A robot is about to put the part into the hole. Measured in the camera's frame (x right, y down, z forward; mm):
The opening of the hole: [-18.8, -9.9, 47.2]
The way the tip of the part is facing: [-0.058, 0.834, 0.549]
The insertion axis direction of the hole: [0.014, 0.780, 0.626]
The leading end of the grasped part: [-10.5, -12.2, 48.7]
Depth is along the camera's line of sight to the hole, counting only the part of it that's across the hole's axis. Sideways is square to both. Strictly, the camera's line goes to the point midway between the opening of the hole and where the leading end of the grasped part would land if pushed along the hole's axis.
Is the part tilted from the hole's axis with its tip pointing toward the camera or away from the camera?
Toward
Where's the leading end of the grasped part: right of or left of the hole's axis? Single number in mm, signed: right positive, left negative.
+9
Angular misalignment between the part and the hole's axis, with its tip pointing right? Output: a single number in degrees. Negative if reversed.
-6
